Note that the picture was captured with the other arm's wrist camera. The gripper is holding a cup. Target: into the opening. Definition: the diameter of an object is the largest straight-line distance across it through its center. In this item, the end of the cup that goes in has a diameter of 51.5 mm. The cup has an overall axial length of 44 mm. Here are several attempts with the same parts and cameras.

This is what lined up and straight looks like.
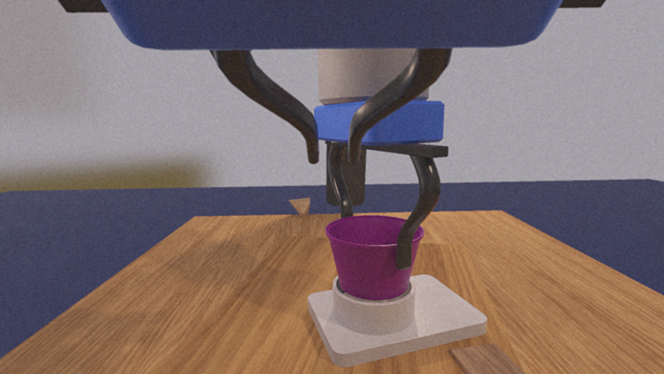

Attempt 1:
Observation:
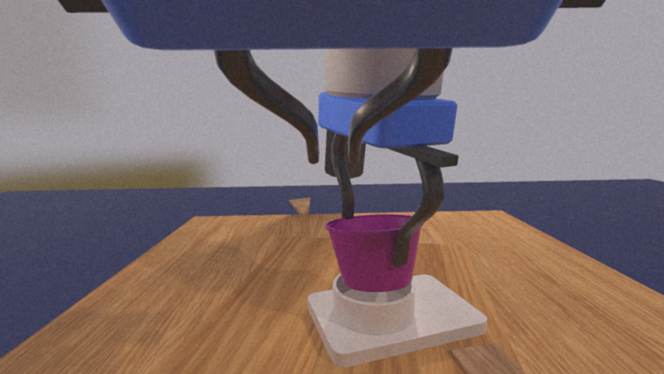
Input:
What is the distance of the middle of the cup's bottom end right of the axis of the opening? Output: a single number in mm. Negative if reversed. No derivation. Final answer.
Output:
3

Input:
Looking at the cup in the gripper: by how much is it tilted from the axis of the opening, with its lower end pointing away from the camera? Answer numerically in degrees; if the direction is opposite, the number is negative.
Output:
-7

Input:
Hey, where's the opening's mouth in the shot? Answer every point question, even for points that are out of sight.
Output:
(373, 283)

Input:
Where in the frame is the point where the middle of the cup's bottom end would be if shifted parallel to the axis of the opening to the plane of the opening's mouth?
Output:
(377, 286)

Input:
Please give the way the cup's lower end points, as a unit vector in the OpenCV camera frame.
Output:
[0.07, 1.00, 0.06]

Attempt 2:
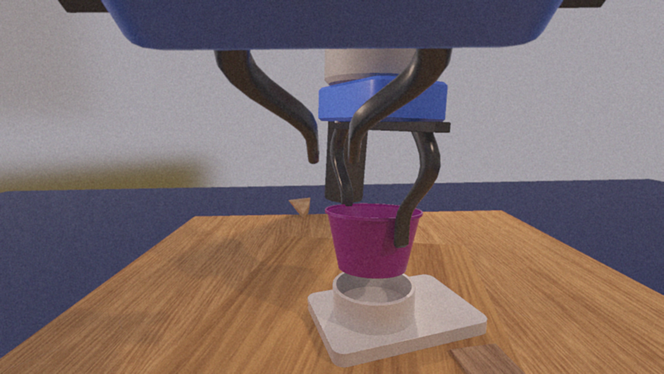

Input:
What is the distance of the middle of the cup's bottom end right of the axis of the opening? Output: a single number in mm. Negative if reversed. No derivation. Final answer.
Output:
-1

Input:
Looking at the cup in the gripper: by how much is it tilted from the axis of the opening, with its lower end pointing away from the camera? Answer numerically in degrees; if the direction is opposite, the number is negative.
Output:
-6

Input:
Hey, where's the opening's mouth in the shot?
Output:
(373, 283)

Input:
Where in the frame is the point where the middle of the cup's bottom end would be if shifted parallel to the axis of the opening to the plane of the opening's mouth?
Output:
(371, 282)

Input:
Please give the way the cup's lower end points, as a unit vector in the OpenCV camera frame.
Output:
[-0.01, 1.00, 0.09]

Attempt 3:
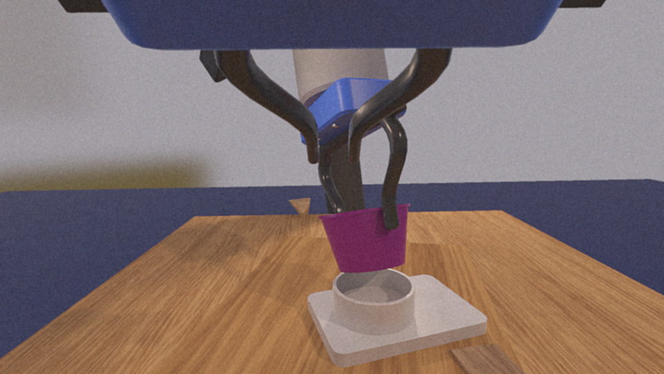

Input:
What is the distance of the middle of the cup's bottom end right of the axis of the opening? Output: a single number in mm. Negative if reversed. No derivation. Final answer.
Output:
-1

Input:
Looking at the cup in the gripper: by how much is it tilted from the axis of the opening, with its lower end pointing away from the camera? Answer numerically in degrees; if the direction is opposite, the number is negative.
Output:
-16

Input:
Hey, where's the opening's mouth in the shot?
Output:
(373, 283)

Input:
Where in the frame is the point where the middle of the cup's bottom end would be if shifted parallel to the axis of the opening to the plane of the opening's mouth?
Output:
(371, 279)

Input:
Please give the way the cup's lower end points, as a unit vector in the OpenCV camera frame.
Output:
[0.14, 0.99, -0.09]

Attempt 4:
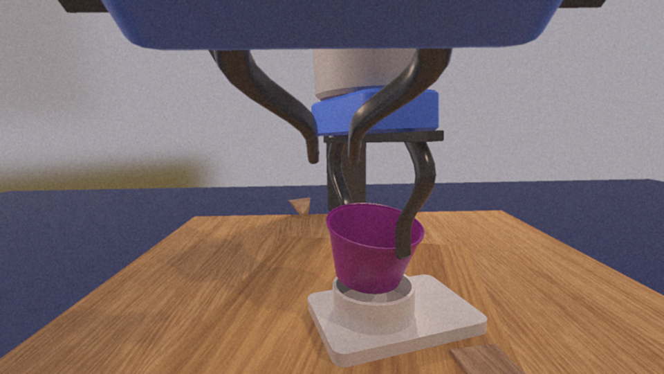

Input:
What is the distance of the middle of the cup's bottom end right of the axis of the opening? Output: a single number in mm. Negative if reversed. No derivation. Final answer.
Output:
-4

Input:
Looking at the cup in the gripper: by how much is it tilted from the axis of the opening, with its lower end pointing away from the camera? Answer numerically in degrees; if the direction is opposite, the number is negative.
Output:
9

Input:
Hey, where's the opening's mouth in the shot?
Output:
(373, 283)

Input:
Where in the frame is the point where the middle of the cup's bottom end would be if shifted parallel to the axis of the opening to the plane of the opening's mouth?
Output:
(367, 279)

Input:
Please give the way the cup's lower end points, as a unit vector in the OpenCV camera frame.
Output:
[-0.08, 0.93, 0.35]

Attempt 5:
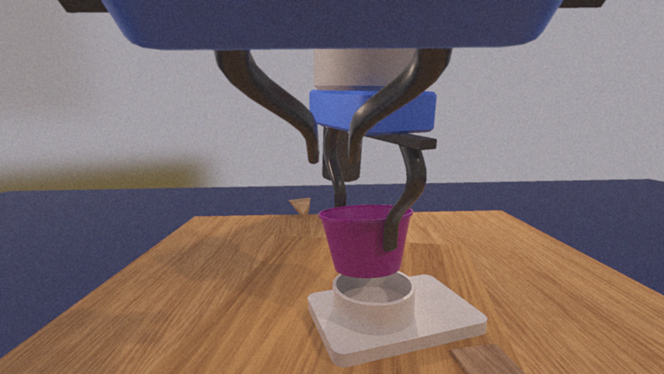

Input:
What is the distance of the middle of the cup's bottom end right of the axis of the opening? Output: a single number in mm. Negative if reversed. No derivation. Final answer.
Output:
-5

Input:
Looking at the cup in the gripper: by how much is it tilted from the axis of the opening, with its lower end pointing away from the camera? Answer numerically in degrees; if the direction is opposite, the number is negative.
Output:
-6

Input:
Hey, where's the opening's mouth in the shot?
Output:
(373, 283)

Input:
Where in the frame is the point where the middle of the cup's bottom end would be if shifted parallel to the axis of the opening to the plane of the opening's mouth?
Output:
(367, 278)

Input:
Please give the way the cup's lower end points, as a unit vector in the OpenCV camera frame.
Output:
[0.05, 0.99, 0.09]

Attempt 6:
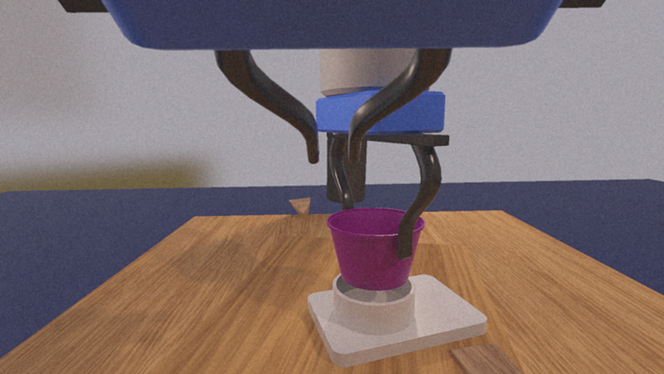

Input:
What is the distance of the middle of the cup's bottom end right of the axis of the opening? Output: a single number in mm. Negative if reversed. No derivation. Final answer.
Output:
1

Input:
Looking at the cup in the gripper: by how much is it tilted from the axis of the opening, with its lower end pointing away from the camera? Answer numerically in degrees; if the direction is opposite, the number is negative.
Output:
0

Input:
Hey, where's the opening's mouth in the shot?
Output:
(373, 283)

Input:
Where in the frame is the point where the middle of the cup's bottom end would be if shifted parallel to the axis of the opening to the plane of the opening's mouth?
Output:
(374, 281)

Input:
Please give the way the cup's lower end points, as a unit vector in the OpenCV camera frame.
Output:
[0.02, 0.98, 0.19]
